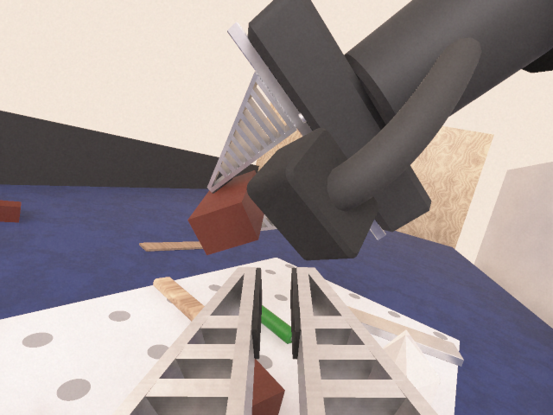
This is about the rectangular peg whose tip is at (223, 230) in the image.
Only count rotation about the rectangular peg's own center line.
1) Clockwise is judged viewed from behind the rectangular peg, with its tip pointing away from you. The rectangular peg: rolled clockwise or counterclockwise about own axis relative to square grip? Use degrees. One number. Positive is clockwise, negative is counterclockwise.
-17
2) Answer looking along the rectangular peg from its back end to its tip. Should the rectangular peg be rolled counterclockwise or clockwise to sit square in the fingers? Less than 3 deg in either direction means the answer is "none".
clockwise
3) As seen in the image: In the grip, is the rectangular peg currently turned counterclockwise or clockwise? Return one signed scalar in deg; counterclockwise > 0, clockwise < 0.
-17
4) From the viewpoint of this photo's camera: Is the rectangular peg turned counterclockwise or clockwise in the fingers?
clockwise
